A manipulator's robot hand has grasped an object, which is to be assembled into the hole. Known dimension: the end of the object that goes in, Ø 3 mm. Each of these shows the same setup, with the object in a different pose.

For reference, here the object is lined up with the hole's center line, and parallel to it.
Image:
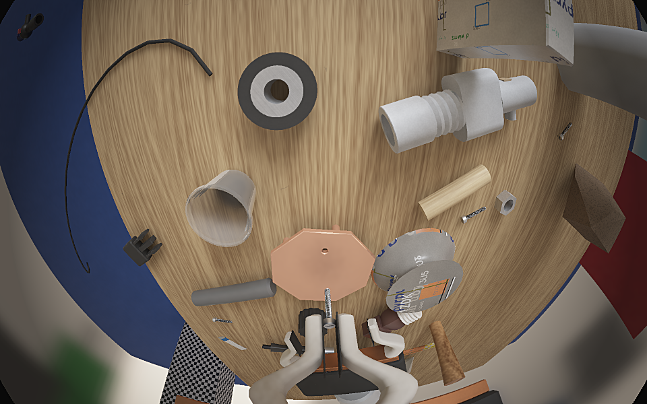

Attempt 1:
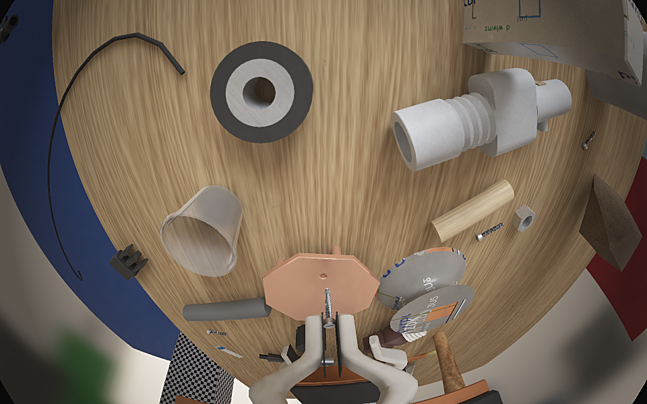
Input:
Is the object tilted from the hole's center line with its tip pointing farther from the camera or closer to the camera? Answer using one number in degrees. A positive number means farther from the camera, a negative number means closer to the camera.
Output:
2

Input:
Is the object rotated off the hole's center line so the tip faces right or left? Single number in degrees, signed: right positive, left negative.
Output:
-1

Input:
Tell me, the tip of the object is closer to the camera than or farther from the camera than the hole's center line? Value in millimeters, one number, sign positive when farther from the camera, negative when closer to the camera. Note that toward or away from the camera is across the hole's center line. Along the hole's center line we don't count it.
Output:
0.8

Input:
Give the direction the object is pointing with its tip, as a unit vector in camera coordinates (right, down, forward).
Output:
[-0.04, -0.51, 0.86]

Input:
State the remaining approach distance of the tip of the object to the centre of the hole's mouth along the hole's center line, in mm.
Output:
8.4 mm

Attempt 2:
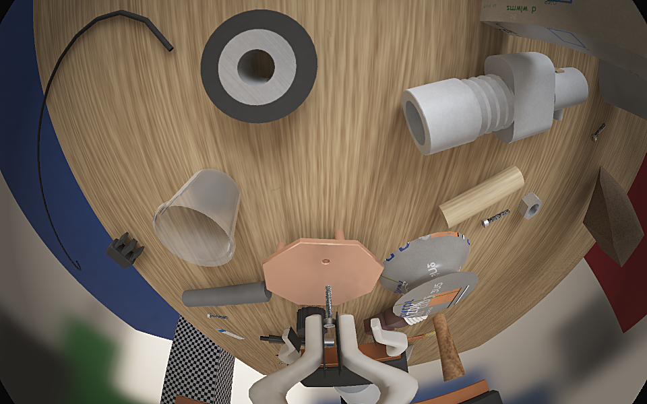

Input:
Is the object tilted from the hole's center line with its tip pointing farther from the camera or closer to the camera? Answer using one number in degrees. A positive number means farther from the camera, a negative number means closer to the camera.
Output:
0

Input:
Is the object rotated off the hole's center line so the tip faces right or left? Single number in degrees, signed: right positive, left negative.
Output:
1

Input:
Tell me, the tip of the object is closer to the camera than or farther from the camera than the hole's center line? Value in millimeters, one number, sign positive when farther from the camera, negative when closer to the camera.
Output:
6.1

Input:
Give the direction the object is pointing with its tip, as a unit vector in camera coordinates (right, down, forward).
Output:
[-0.01, -0.63, 0.78]

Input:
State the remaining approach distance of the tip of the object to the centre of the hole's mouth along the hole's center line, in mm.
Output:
11.3 mm

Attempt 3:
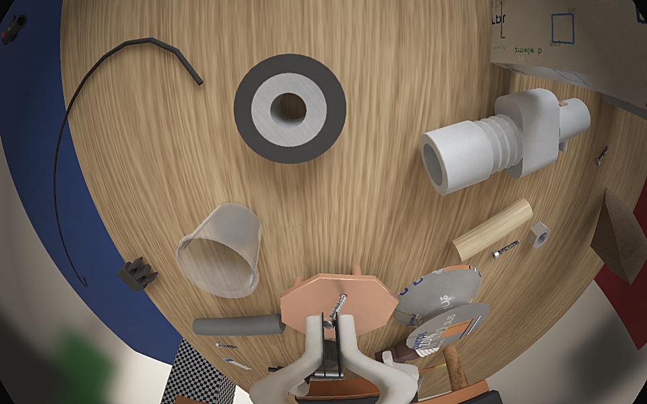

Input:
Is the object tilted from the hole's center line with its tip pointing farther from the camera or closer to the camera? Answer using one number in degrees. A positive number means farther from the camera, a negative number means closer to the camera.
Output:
14

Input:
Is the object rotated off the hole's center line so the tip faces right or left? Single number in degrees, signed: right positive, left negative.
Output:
22

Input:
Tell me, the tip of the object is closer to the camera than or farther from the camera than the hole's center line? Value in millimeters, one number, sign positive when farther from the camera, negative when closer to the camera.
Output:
-1.3

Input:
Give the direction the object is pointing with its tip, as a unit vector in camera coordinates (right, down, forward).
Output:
[0.40, -0.30, 0.87]

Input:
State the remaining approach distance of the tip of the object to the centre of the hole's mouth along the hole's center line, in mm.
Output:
1.1 mm
